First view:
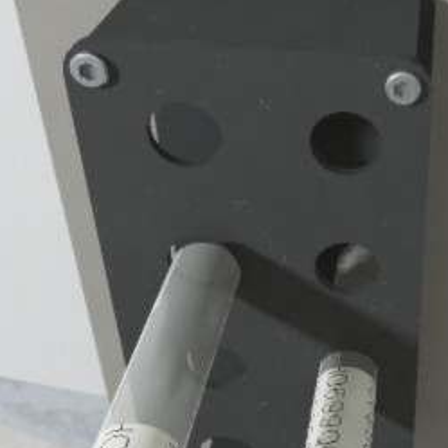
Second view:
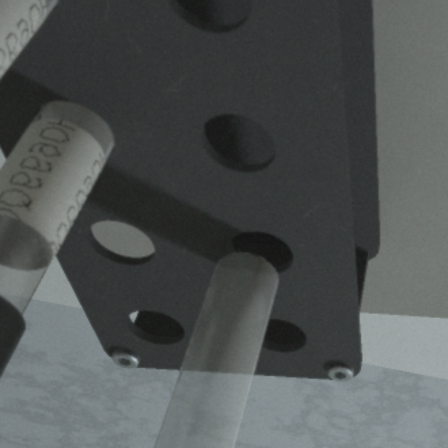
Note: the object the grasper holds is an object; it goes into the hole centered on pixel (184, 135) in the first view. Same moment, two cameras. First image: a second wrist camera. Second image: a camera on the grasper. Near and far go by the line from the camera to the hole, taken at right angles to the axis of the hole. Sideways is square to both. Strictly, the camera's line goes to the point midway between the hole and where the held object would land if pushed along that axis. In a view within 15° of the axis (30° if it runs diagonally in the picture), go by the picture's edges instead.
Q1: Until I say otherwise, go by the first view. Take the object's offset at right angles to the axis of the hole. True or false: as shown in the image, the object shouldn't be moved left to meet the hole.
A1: False
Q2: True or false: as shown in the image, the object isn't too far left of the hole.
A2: True
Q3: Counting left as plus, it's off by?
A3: -14.1 mm
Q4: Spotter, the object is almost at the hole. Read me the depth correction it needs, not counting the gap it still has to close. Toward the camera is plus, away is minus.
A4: +25.3 mm
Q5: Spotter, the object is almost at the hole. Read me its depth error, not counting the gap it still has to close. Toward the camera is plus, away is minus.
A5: -25.3 mm
